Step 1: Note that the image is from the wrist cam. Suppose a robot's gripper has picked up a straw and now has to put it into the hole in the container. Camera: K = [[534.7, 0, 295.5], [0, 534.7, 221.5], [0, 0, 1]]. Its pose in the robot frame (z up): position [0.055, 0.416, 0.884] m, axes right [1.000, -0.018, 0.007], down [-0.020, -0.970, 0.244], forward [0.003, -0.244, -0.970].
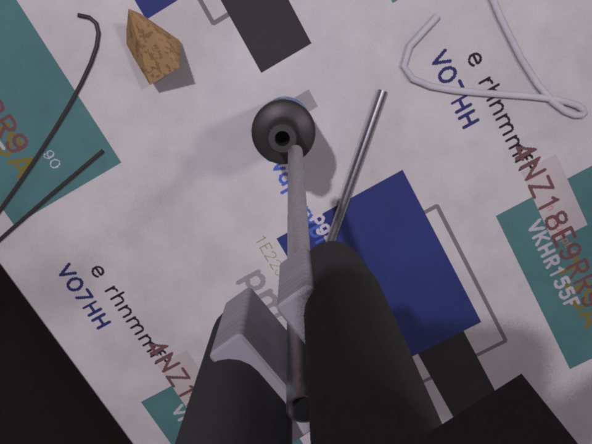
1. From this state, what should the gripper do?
Tilt the straw's tail end 11° up in the image, pivoting on its tip. Move the straw 5.7 mm left and 4.2 mm up in the image. Then push it straight in.

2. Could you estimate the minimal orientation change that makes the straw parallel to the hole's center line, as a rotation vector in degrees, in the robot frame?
[-11, 0, 0]

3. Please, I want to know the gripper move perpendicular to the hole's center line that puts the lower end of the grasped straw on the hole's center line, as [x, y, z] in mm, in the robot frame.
[-5.7, 4.3, 0.0]

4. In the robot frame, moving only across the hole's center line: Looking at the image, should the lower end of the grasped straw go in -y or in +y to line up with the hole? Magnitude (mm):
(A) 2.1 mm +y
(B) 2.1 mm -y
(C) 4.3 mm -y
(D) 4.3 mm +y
D

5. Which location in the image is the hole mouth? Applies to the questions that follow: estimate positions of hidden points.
[282, 138]

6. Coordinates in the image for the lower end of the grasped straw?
[295, 151]

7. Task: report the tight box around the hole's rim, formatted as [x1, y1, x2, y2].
[274, 130, 289, 146]

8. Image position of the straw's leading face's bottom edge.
[295, 159]

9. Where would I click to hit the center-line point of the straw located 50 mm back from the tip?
[296, 196]

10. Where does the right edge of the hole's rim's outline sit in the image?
[289, 138]

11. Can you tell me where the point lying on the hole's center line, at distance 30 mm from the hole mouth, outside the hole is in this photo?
[281, 145]

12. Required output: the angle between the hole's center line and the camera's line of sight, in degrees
5°

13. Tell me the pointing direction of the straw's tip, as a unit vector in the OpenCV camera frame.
[-0.01, -0.42, 0.91]

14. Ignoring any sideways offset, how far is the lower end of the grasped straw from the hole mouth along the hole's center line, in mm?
Unclear from nearly end-on: about 1 to 26 mm. A look from the side would help.

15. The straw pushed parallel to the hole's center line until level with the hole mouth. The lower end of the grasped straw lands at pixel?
[295, 148]
